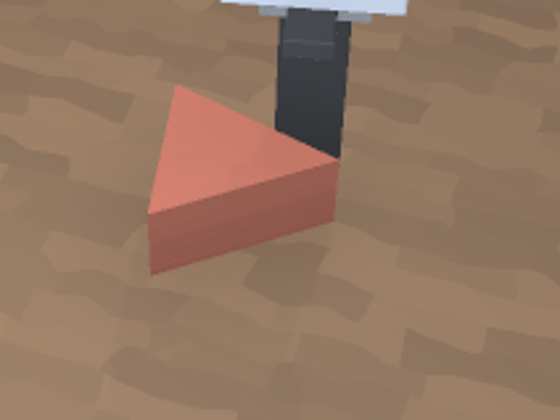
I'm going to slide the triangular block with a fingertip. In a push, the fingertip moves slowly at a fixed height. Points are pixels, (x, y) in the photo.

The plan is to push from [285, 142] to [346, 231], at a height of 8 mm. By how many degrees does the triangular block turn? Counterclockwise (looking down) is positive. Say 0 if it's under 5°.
-21
